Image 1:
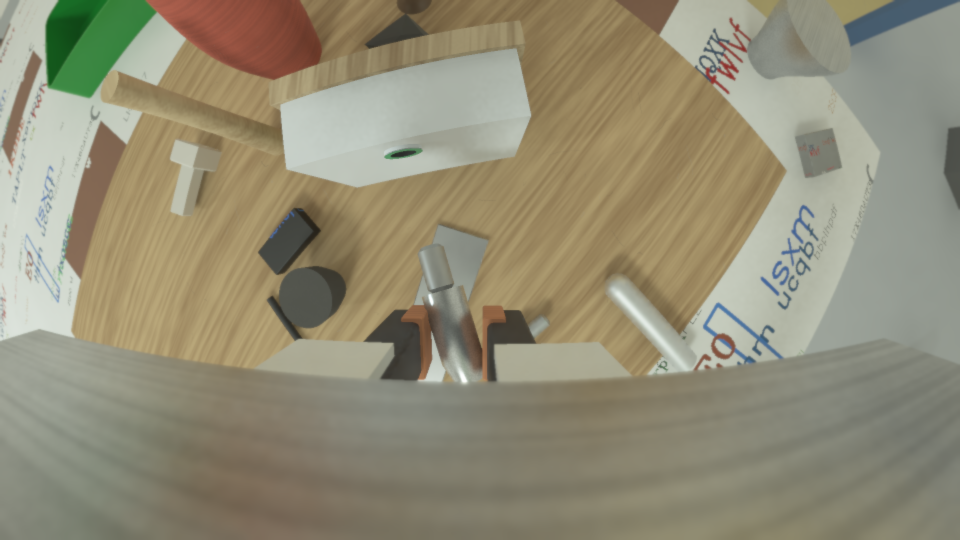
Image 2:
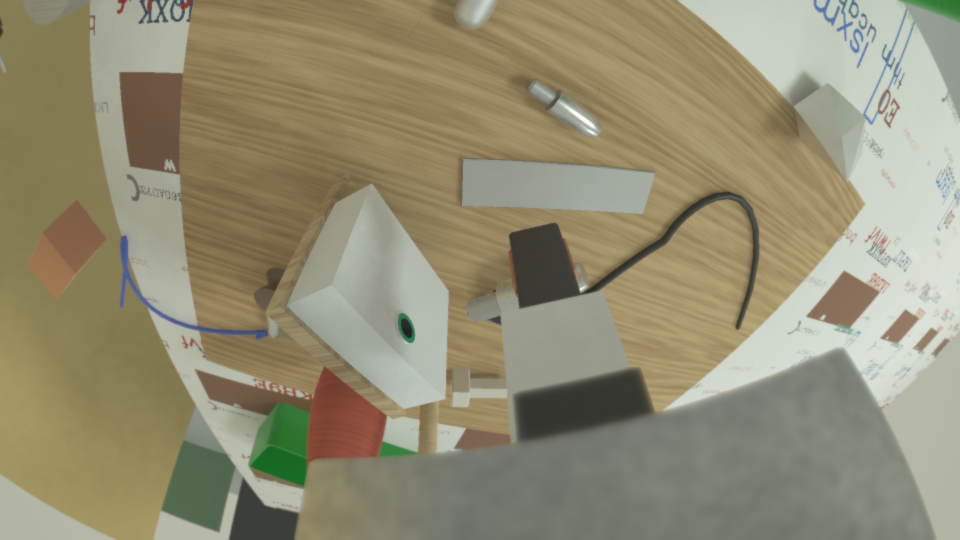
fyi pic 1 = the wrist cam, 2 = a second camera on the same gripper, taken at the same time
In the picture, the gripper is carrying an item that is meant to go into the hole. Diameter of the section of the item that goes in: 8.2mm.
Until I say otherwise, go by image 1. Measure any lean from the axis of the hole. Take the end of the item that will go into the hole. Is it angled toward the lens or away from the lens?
Away from the lens
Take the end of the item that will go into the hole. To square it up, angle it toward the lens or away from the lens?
Toward the lens
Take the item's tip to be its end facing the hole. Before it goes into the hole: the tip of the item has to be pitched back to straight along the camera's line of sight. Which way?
Toward the lens
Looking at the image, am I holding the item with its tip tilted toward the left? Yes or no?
Yes
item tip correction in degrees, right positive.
5
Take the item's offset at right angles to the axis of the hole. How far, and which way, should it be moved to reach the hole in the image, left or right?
3 mm left
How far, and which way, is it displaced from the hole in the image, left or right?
3 mm right
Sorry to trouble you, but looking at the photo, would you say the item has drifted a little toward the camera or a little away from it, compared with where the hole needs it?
toward
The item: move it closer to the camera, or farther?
Farther
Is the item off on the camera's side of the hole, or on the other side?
the camera's side
